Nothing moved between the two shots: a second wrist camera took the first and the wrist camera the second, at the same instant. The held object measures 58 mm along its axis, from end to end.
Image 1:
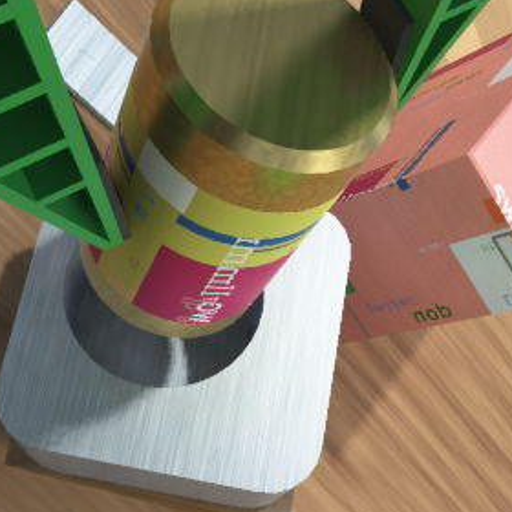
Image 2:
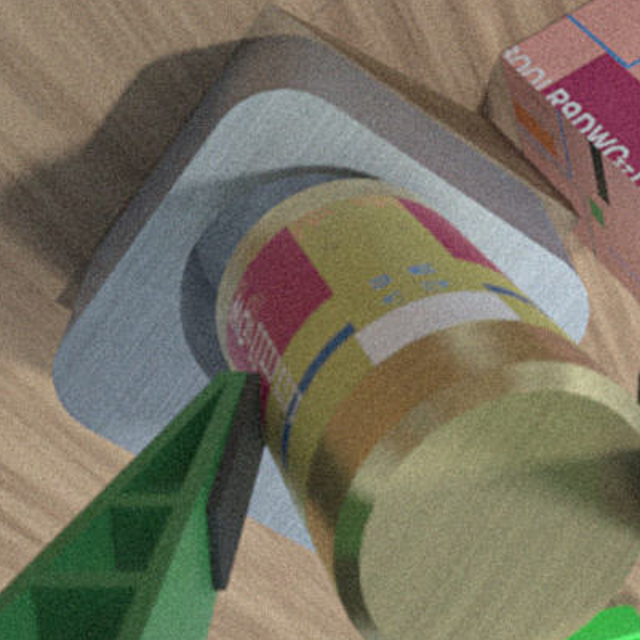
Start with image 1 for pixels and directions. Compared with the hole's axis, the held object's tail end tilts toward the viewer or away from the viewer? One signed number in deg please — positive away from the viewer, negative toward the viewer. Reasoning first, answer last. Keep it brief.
Leading end at [170, 256]
50 mm back along its center line: [263, 89]
If it were straight, that would be at [181, 116]
The difference has a component of 40.6 px away from the viewer
At about 6.4 px/mm, that's 40.6 / 6.4 = 6.3 mm
Its tail end leans asin(6.3 / 50) = 7° that way, so its leading end points toward the viewer
So: +7
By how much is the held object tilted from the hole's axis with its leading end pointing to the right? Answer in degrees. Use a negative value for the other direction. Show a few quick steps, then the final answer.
Leading end at [170, 256]
50 mm back along its center line: [263, 89]
If it were straight, that would be at [181, 116]
The difference has a component of 81.1 px to the right
At about 7.34 px/mm, that's 81.1 / 7.34 = 11.0 mm
Its tail end leans asin(11.0 / 50) = 13° that way, so its leading end points to the left
So: -13
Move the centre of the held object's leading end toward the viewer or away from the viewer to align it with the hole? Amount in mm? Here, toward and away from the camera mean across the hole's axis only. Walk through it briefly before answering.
Image 1: leading end at [170, 256], hole at [164, 289]
Image 2: leading end at [341, 296], hole at [320, 304]
Let g be the gap along the axis, d the offset away from image 1's camera, and s the offset to the right in image 1
s ≈ 0.7 mm
In image 1 it looks 6.3 mm out along the axis: 0.34 g + 0.94 d - 0.01 s = 6.3
In image 2 it looks -1.0 mm out along the axis: 0.43 g - 0.79 d + 0.44 s = -1.0
Solving: g = 5.6 mm, d = 4.7 mm
So: 4.7 mm toward
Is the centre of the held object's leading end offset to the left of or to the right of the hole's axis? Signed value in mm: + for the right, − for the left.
+0.7
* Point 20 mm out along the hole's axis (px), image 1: [167, 250]
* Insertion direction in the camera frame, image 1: [-0.11, 0.31, 0.95]
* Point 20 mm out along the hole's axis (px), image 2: [323, 373]
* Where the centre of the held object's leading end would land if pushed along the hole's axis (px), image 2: [340, 279]
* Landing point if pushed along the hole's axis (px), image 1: [170, 267]
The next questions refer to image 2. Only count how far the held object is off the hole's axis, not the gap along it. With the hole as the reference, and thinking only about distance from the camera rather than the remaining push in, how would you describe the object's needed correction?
Further from the camera
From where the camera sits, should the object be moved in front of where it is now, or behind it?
behind
